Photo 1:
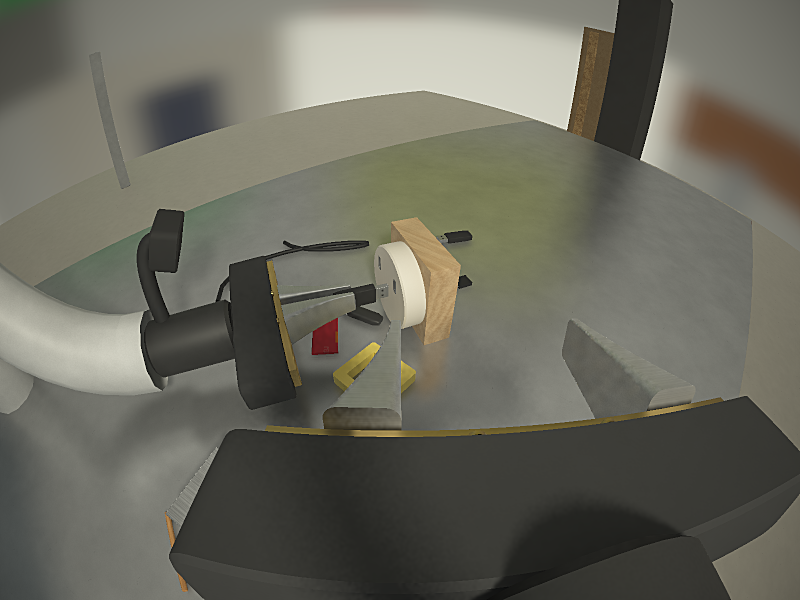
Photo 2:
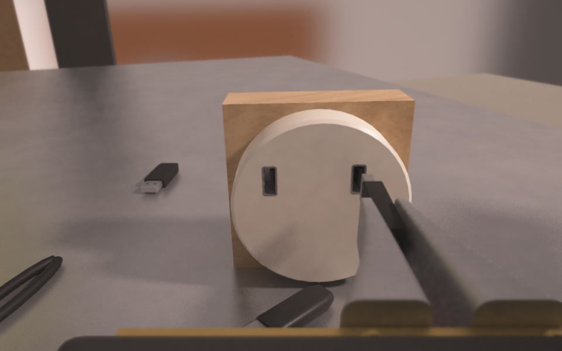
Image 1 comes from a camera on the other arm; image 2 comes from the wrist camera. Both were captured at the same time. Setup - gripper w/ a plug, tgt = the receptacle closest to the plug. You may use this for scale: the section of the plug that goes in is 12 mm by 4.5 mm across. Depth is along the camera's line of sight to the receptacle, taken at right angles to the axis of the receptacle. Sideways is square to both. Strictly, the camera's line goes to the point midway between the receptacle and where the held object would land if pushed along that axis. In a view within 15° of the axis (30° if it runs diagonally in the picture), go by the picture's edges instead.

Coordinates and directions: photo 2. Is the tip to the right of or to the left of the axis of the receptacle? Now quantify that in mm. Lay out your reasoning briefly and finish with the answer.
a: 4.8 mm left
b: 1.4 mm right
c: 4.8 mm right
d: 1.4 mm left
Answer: Tip at (365, 187), receptacle at (358, 179)
Gap along the axis ≈ 7.0 mm
Pushed straight in, it lands at (362, 180)
Its miss has a component of 3.3 px to the right
Scale that way ≈ 2.35 px/mm
Offset = 3.3 / 2.35 = 1.4 mm
Answer: b
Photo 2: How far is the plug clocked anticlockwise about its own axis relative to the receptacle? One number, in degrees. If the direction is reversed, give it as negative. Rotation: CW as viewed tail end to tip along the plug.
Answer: -1
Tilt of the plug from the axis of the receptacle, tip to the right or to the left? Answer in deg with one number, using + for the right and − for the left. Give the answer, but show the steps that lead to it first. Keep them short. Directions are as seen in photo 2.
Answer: Tip at (365, 187)
10 mm back along its center line: (370, 197)
If it were straight, that would be at (370, 197)
The difference has a component of 0.9 px to the left
At about 2.58 px/mm, that's 0.9 / 2.58 = 0.3 mm
Its tail end leans asin(0.3 / 10) = 2° that way, so its tip points to the right
Answer: 2
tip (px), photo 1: (387, 289)
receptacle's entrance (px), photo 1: (394, 286)
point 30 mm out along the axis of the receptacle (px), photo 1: (362, 294)
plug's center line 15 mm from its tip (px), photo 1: (371, 293)
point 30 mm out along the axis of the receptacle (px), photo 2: (373, 211)
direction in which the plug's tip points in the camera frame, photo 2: [0.03, -0.38, 0.92]
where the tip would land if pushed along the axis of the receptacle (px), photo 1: (395, 288)
